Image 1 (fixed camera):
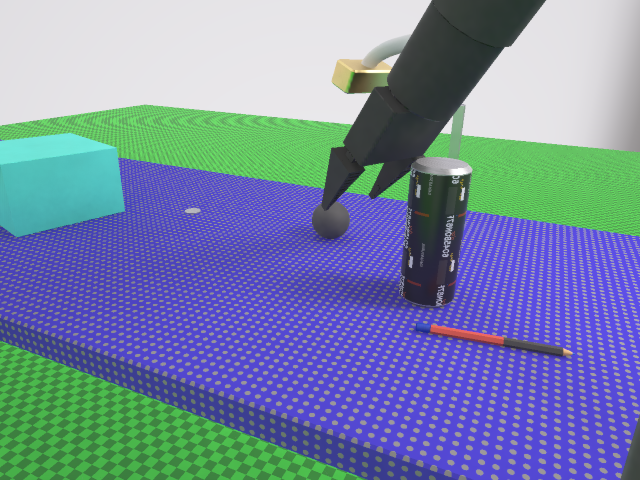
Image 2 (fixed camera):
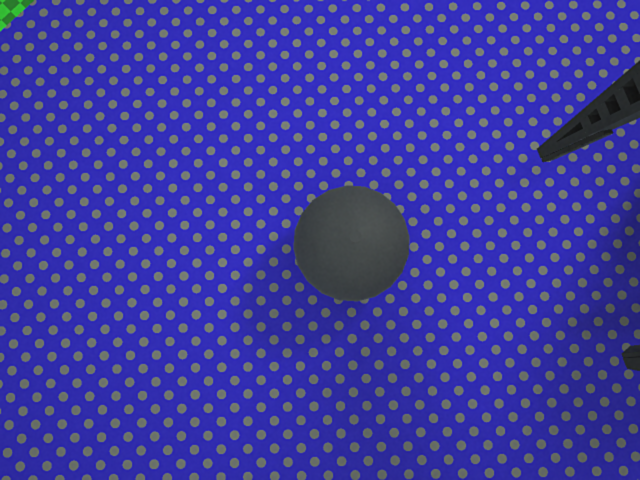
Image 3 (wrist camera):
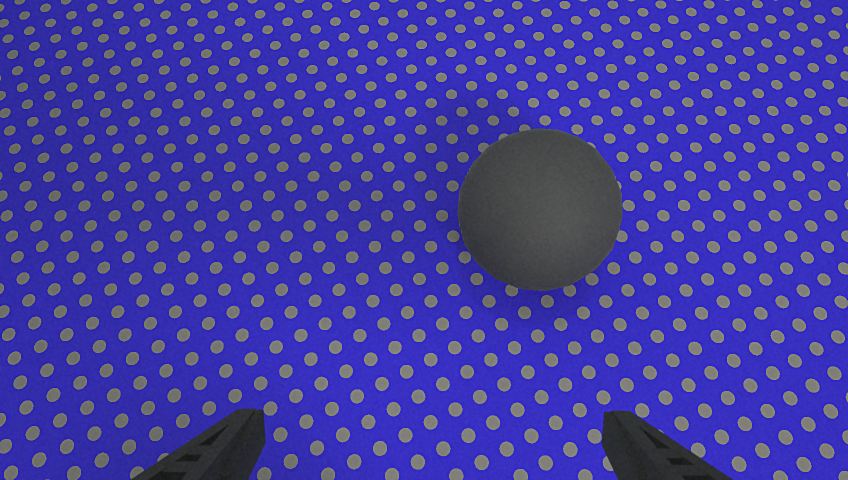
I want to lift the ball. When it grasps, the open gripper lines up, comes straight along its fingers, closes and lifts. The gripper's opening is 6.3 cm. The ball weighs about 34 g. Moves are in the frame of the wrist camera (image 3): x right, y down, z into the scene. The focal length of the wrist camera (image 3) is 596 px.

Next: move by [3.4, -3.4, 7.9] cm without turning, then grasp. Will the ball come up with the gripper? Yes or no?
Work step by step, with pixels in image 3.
Open fingertips: [438, 242] and [635, 242]
Their height above the table: 0.7 cm
Way in: clear.
The fingers overlap it by 3.3 cm from their tips.
Width at the pads: 4.3 cm
Once gripped, the pads press on it about 20° from head-on.
Weight: about 34 g
Center of mass: [537, 210]
The pads can hold that.
Answer: Yes
